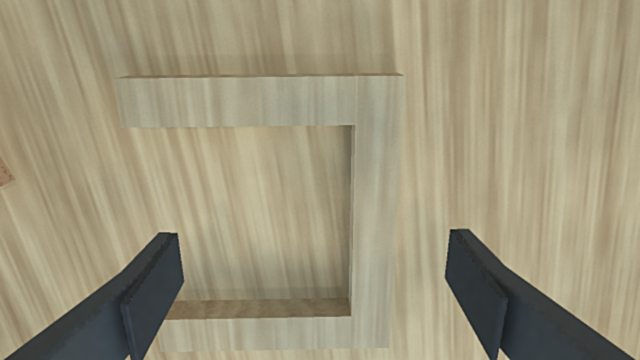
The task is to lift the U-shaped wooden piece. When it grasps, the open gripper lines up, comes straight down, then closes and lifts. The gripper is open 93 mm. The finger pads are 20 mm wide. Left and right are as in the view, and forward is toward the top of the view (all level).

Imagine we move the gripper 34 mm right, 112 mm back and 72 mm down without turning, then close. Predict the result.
The fingers miss it, and close on air.
